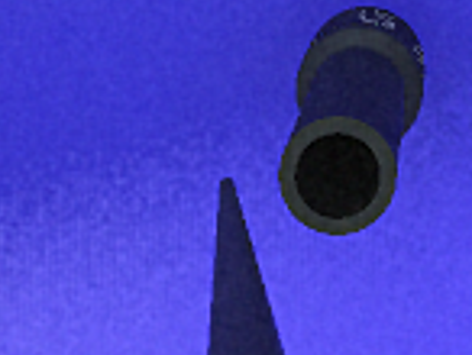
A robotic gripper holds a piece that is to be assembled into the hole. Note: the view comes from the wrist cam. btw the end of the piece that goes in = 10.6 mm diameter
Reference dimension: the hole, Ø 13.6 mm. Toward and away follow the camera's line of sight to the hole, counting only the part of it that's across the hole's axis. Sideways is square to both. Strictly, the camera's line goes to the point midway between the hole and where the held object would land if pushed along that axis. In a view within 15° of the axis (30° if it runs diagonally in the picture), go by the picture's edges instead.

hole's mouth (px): (337, 175)
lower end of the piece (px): (226, 184)
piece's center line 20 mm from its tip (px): (235, 263)
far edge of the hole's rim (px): (322, 216)
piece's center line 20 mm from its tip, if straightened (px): (200, 233)
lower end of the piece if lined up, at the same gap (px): (327, 217)
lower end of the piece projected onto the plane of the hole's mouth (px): (246, 146)
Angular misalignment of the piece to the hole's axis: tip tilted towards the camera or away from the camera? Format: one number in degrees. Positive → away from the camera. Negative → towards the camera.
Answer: -7
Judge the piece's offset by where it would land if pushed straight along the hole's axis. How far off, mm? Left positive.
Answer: 15.1 mm
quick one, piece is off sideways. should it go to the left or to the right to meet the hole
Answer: to the right
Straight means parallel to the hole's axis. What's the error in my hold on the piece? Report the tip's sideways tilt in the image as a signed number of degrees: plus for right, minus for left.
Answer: -16°
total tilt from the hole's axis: 17°
